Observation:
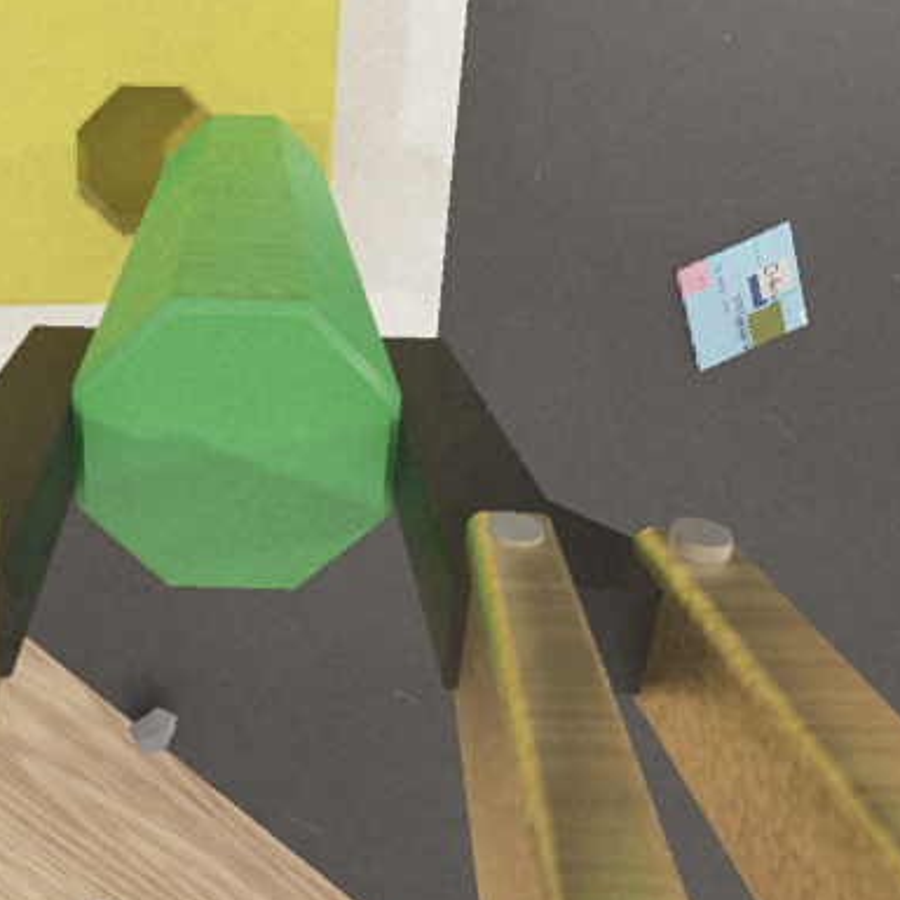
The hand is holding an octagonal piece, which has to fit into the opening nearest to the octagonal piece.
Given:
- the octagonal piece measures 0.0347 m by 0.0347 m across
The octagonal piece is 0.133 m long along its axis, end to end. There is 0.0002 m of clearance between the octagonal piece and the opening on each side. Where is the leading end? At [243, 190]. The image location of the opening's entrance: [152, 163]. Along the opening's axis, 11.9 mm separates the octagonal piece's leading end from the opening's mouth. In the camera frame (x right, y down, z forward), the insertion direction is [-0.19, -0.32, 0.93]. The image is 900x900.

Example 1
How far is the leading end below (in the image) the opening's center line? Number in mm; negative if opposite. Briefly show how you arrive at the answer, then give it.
Leading end at [243, 190], opening at [152, 163]
Gap along the axis ≈ 11.9 mm
Pushed straight in, it lands at [235, 182]
Its miss has a component of 21.2 px toward the bottom of the picture
Scale that way ≈ 4.21 px/mm
Offset = 21.2 / 4.21 = 5.0 mm
Answer: 5.0
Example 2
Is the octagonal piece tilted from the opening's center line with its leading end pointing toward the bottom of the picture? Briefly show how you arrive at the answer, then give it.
Leading end at [243, 190]
50 mm back along its center line: [241, 248]
If it were straight, that would be at [291, 234]
The difference has a component of 13.4 px toward the bottom of the picture
At about 5.35 px/mm, that's 13.4 / 5.35 = 2.5 mm
Its tail end leans asin(2.5 / 50) = 3° that way, so its leading end points toward the top of the picture
Answer: No
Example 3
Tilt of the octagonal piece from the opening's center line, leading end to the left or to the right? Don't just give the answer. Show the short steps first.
Leading end at [243, 190]
50 mm back along its center line: [241, 248]
If it were straight, that would be at [291, 234]
The difference has a component of 48.8 px to the left
At about 5.33 px/mm, that's 48.8 / 5.33 = 9.2 mm
Its tail end leans asin(9.2 / 50) = 11° that way, so its leading end points to the right
Answer: Right
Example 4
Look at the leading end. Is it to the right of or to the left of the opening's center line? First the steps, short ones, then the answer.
Leading end at [243, 190], opening at [152, 163]
Gap along the axis ≈ 11.9 mm
Pushed straight in, it lands at [235, 182]
Its miss has a component of 81.8 px to the right
Scale that way ≈ 4.16 px/mm
Offset = 81.8 / 4.16 = 19.7 mm
Answer: Right
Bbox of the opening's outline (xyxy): [76, 86, 226, 236]
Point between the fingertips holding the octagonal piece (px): [238, 368]
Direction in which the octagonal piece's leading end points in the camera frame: [0.00, -0.37, 0.93]
